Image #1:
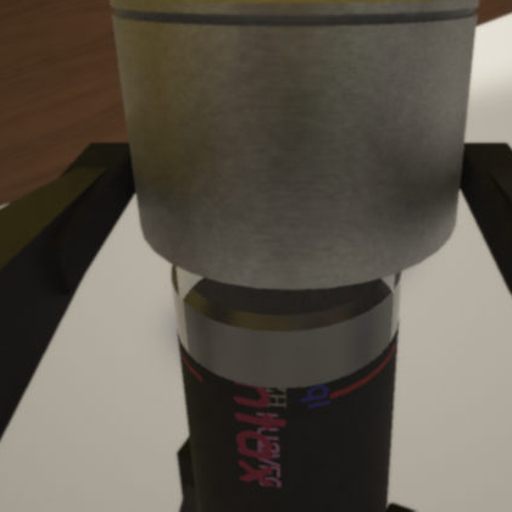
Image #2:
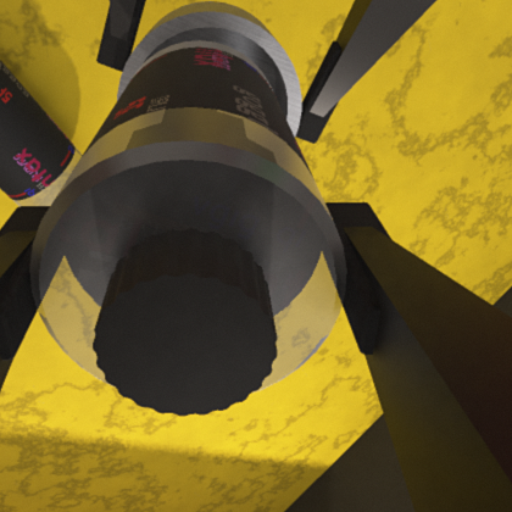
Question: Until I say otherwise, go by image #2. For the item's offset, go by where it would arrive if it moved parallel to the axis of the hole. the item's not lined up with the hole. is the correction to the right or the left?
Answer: to the right
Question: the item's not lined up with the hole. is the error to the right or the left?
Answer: to the left
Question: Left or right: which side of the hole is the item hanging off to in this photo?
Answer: left
